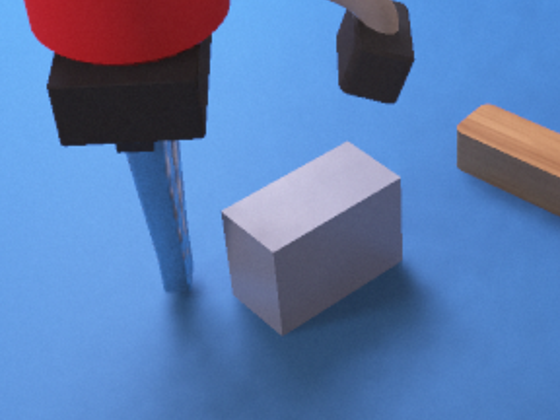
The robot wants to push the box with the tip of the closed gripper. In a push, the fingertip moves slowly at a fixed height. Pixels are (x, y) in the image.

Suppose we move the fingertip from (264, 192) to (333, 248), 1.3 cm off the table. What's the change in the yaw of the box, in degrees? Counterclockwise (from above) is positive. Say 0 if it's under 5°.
-32
